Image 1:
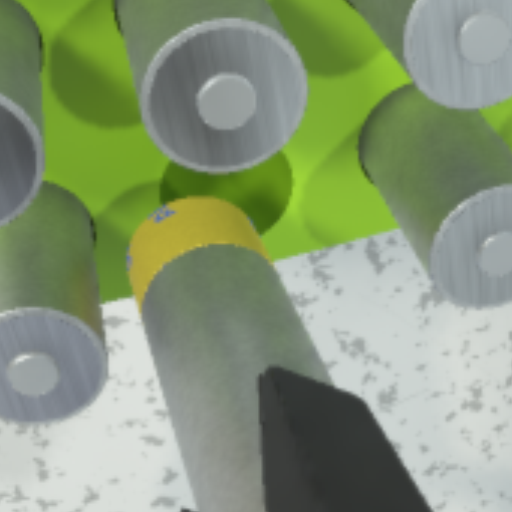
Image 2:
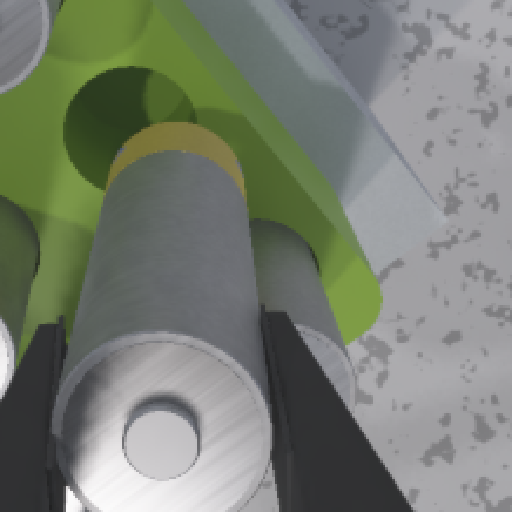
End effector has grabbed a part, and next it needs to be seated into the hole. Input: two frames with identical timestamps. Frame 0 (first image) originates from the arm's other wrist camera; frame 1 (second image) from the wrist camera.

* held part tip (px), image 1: [193, 255]
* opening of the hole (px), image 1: [226, 189]
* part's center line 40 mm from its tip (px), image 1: [255, 413]
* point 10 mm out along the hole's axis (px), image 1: [237, 220]
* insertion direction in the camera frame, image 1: [-0.18, -0.40, 0.90]
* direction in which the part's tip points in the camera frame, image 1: [-0.23, -0.36, 0.90]
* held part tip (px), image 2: [176, 186]
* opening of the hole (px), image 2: [130, 131]
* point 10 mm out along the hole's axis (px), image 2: [130, 151]
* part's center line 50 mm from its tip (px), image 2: [167, 337]
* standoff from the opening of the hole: 13 mm
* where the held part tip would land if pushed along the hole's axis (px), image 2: [173, 159]
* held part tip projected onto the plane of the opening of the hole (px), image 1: [182, 214]
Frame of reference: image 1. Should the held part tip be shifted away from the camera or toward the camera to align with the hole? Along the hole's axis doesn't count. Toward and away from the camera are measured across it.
toward
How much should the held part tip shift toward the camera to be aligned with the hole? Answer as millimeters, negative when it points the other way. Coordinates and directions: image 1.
2
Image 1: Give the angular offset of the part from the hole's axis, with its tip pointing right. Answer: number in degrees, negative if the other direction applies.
-3
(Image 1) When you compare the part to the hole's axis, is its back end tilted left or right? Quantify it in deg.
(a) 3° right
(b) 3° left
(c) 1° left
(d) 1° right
a
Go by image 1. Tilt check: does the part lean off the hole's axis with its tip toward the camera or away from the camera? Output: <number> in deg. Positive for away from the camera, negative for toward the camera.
1
